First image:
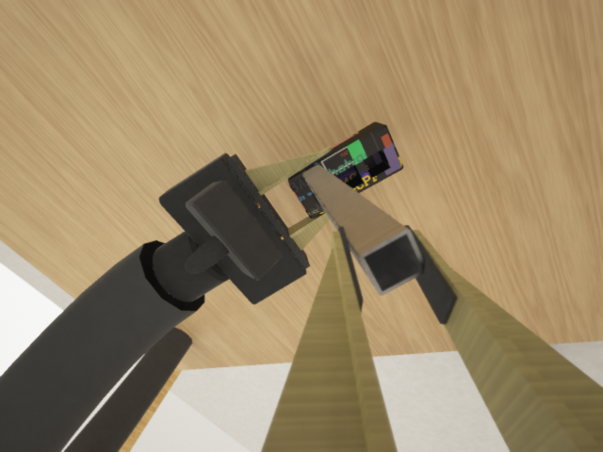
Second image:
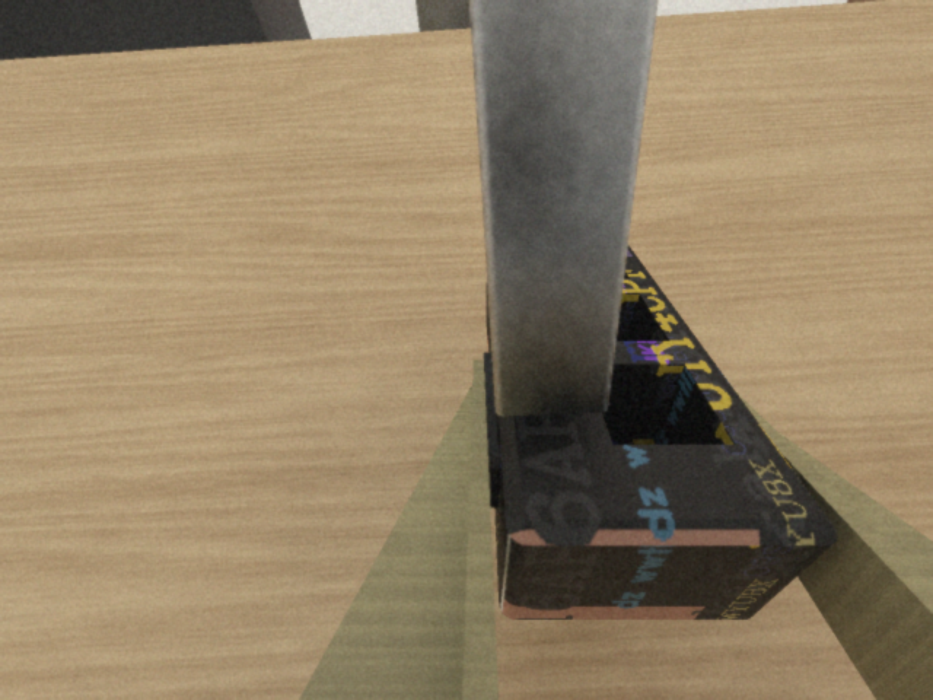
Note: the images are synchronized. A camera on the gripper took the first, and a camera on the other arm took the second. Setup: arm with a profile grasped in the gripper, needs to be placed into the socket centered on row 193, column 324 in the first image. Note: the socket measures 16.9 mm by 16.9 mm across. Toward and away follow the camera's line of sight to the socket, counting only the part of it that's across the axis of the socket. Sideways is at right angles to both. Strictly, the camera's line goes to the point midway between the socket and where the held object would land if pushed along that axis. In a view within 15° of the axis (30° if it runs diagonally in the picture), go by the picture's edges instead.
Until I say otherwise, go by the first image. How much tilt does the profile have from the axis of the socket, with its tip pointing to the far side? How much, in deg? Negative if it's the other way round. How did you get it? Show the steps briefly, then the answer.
Tip at (314, 177)
50 mm back along its center line: (327, 191)
If it were straight, that would be at (322, 201)
The difference has a component of 7.5 px to the near side
At about 1.56 px/mm, that's 7.5 / 1.56 = 4.8 mm
Its tail end leans asin(4.8 / 50) = 6° that way, so its tip points to the far side
So: 6

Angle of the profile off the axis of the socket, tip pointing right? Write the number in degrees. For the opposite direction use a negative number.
-5

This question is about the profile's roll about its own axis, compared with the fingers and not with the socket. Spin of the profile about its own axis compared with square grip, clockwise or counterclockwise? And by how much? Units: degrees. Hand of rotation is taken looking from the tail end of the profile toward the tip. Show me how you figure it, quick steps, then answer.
Across its tip, its midline runs from (306, 182) to (323, 172)
Square in the fingers, that would run from (305, 177) to (324, 177)
So it's rolled about 28° counterclockwise
So: counterclockwise, 28 degrees

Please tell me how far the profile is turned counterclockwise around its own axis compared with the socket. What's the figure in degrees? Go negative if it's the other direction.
-2

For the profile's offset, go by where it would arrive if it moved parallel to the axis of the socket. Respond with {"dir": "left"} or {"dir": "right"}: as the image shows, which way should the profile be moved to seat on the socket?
{"dir": "right"}

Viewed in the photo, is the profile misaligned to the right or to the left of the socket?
Left

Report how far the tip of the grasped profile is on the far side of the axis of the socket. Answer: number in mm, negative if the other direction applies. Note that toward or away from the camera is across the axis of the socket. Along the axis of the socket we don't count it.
-16.7

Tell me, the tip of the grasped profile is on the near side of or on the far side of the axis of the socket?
near side

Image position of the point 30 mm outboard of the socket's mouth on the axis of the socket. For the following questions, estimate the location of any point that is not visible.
(329, 208)

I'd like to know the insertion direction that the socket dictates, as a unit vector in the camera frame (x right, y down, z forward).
[-0.07, -0.44, 0.90]

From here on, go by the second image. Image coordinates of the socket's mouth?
(652, 400)

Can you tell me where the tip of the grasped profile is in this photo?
(545, 380)

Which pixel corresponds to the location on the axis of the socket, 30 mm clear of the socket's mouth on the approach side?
(727, 205)

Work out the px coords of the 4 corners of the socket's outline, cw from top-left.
(585, 364), (684, 364), (736, 445), (612, 445)

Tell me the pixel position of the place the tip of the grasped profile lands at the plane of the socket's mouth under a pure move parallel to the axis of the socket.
(542, 398)

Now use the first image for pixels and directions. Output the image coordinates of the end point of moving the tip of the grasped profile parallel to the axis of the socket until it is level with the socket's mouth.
(314, 175)

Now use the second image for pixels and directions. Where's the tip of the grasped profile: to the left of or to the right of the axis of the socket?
left
